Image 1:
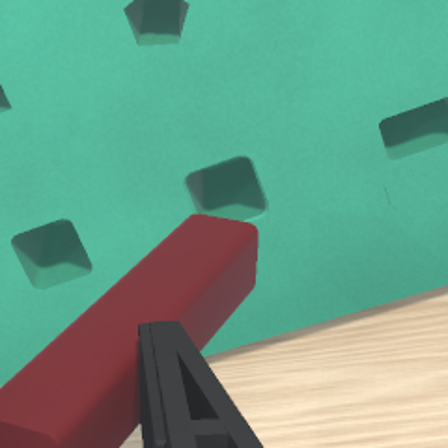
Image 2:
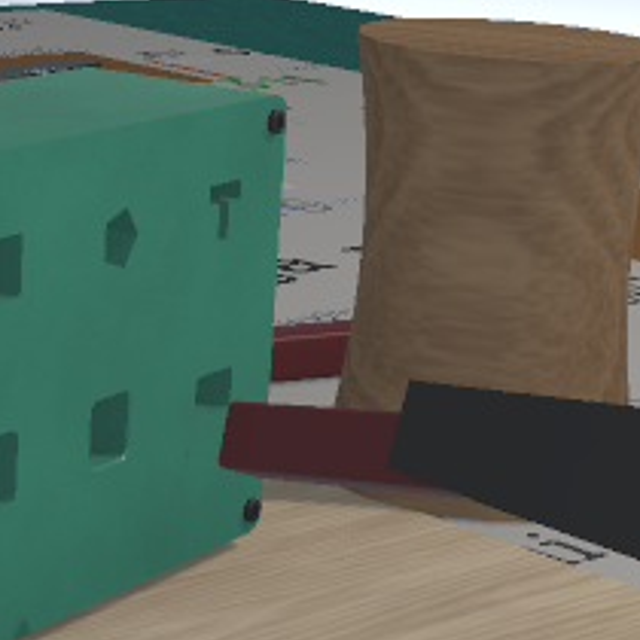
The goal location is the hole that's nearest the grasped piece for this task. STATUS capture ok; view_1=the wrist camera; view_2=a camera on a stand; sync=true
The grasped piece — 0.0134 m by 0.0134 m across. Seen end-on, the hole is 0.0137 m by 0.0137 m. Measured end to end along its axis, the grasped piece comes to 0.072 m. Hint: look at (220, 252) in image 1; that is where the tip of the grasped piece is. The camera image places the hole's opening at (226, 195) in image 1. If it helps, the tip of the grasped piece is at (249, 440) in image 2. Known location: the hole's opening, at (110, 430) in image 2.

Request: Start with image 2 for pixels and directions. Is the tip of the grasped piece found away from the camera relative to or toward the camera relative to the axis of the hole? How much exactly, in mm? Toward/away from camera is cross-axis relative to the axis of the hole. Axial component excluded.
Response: Toward, 1.6 mm

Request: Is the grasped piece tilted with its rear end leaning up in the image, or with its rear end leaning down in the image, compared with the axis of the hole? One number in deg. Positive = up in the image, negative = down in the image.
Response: +5.0

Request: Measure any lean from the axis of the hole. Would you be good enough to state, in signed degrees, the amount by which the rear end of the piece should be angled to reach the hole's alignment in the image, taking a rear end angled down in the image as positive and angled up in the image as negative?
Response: +5.0°

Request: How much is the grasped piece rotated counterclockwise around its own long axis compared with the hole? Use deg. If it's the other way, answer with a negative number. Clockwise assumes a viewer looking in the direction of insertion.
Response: -21.2

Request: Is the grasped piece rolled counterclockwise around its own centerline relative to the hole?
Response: No

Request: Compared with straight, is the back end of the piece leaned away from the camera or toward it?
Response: Toward the camera

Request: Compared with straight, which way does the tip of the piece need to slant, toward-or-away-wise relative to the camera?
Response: Toward the camera
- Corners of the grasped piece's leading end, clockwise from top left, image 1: (187, 211), (259, 224), (254, 294), (184, 279)
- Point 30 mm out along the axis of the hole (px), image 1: (230, 267)
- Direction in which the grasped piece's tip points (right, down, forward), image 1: [0.48, -0.44, 0.76]
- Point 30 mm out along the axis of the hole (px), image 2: (239, 460)
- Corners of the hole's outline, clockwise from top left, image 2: (92, 404), (131, 391), (127, 456), (89, 471)
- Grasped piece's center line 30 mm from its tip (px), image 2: (352, 448)
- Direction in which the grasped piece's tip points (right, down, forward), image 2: [-0.62, -0.03, 0.78]
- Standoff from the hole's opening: 32.2 mm
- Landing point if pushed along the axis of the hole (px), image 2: (111, 408)
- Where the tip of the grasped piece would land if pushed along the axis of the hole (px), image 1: (217, 176)
